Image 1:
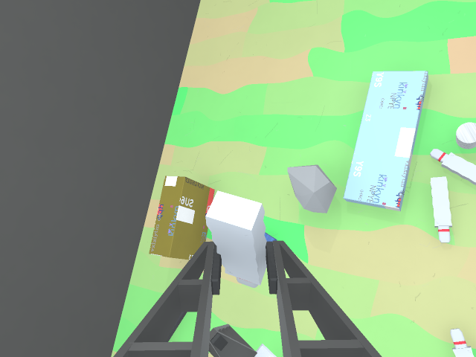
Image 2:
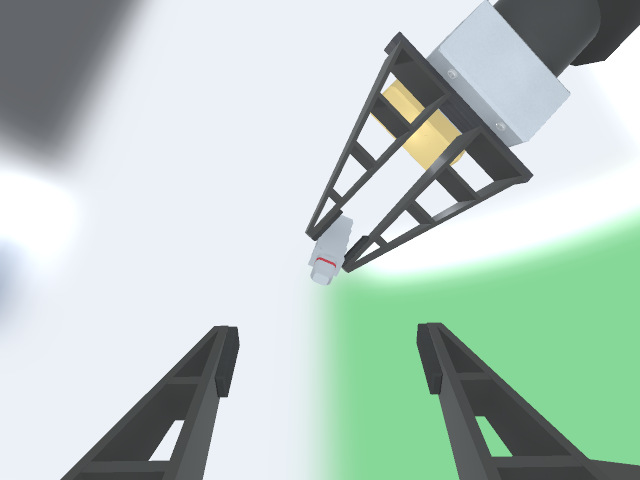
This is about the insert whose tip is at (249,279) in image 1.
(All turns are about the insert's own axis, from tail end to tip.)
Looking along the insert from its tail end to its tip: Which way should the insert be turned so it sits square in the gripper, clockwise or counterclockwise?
Counterclockwise
